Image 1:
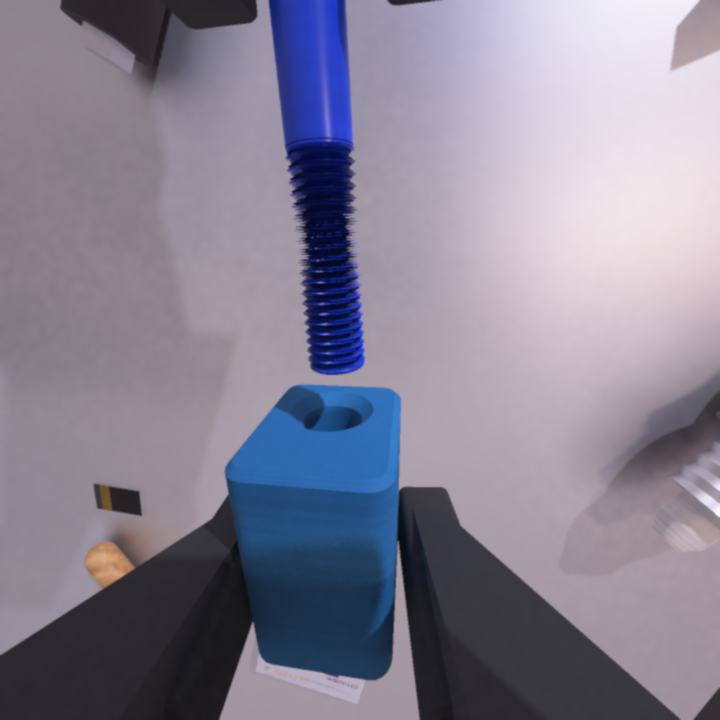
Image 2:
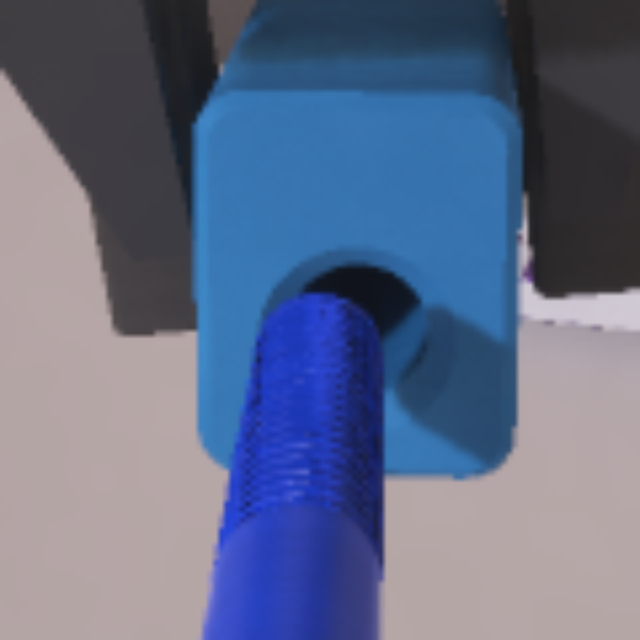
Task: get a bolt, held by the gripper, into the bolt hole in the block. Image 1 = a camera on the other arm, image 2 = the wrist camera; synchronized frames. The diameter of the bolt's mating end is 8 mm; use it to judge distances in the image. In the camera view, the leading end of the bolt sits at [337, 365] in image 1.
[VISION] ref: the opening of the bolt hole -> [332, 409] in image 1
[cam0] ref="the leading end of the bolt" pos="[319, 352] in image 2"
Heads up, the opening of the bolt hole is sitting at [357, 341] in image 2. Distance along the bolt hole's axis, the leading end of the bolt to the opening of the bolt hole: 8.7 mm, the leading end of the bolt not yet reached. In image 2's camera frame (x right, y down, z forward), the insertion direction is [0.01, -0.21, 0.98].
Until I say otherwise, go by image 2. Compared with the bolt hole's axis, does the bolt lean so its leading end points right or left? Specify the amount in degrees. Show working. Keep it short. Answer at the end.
Leading end at [319, 352]
20 mm back along its center line: [303, 513]
If it were straight, that would be at [290, 516]
The difference has a component of 12.6 px right
At about 20.2 px/mm, that's 12.6 / 20.2 = 0.6 mm
Its rear end leans asin(0.6 / 20) = 2° that way, so its leading end points left
Answer: 2 deg left

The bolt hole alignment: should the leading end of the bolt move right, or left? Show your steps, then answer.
Leading end at [319, 352], bolt hole at [357, 341]
Gap along the axis ≈ 8.7 mm
Pushed straight in, it lands at [328, 298]
Its miss has a component of 34.6 px left
Scale that way ≈ 15.29 px/mm
Offset = 34.6 / 15.29 = 2.3 mm
Answer: right

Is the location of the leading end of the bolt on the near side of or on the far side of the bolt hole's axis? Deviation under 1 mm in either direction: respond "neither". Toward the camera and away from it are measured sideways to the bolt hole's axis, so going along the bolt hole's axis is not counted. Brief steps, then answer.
Image 2: leading end at [319, 352], bolt hole at [357, 341]
Image 1: leading end at [337, 365], bolt hole at [332, 409]
Let g be the gap along the axis, d the offset away from image 2's camera, and s the offset to the right in image 2
s ≈ -2.3 mm
In image 2 it looks 0.9 mm out along the axis: 0.39 g + 0.92 d + 0.02 s = 0.9
In image 1 it looks 6.1 mm out along the axis: 0.88 g + 0.44 d + 0.17 s = 6.1
Solving: g = 8.7 mm, d = -2.7 mm
Answer: near side
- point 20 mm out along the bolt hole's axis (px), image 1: [325, 281]
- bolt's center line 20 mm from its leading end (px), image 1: [324, 210]
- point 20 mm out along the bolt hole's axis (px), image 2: [338, 488]
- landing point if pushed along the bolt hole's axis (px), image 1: [340, 419]
